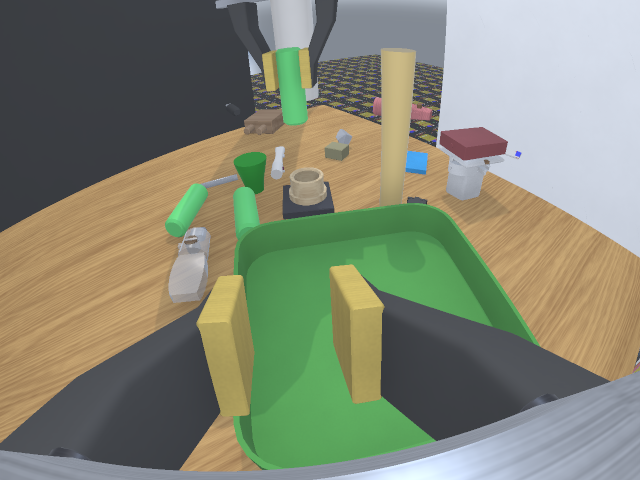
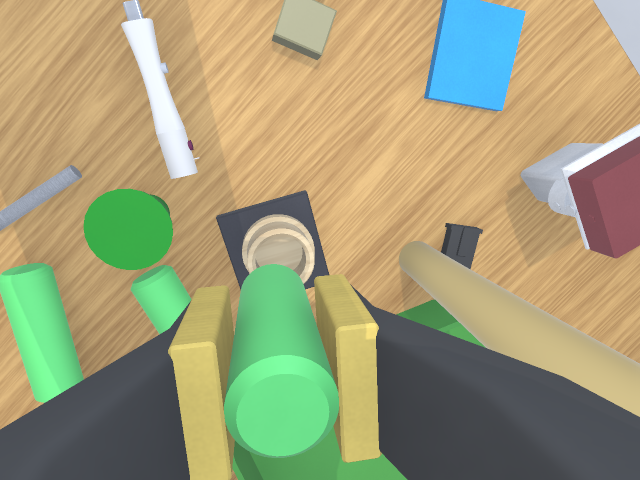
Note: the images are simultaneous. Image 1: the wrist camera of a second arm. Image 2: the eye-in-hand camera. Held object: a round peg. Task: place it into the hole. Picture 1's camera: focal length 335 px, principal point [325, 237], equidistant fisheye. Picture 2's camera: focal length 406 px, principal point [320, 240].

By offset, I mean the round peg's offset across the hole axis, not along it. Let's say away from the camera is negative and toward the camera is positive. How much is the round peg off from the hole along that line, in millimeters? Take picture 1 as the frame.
-6 mm

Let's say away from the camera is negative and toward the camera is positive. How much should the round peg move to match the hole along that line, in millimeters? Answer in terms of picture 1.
+6 mm

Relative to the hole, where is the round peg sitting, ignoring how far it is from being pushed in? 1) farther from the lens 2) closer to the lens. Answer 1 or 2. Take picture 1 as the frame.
1

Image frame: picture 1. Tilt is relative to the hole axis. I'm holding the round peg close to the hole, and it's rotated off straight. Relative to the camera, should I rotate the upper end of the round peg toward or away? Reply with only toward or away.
toward

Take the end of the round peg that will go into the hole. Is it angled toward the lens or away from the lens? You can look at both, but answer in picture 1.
Toward the lens

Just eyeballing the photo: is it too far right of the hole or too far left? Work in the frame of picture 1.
It's too far left.
